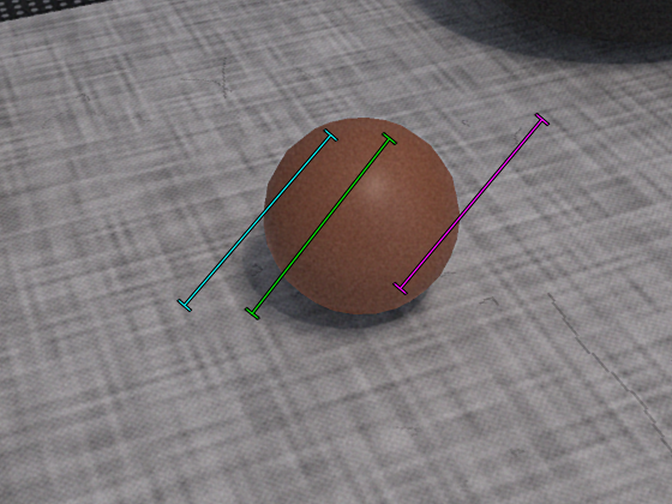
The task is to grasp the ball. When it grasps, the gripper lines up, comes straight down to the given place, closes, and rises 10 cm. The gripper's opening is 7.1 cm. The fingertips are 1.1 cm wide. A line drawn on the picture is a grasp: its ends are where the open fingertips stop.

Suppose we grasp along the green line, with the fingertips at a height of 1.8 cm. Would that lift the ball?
Yes
